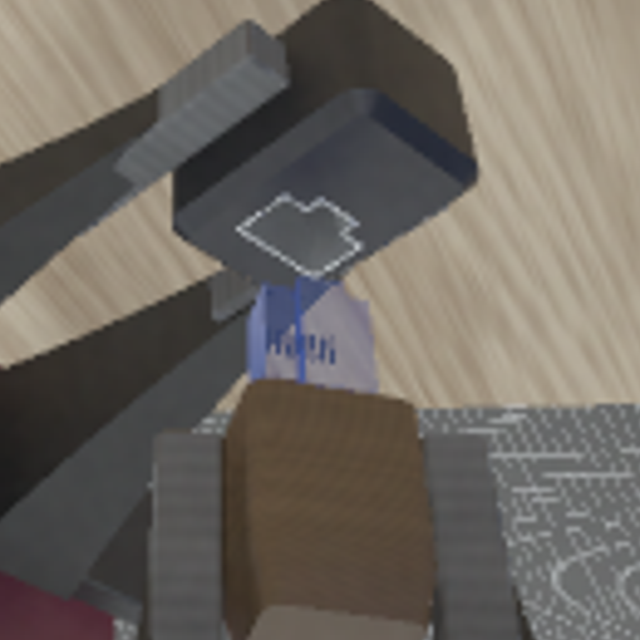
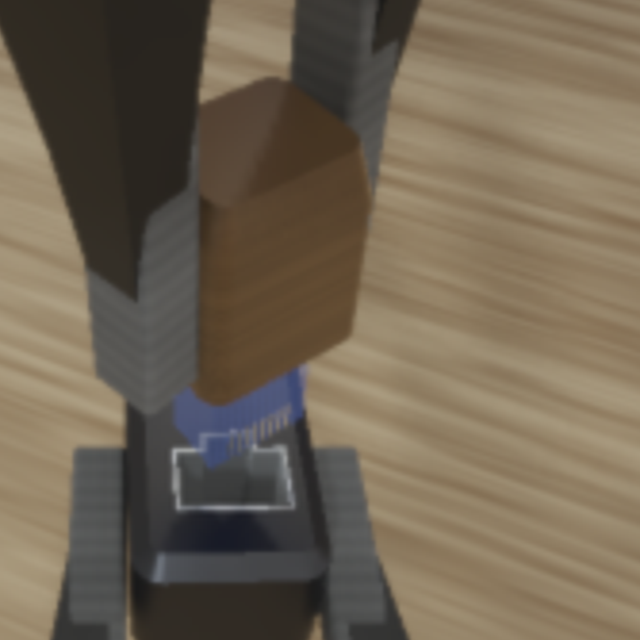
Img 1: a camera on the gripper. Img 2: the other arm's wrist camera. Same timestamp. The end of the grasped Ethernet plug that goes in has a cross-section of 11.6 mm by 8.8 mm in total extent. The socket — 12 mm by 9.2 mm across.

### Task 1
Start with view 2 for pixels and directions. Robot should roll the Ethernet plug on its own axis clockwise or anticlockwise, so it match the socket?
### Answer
clockwise

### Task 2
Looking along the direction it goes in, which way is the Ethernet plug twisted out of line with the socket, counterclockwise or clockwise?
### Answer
It's twisted 30° counterclockwise out of line.

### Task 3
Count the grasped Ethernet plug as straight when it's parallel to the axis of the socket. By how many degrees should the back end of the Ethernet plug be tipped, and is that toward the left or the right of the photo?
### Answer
2°, toward the right.
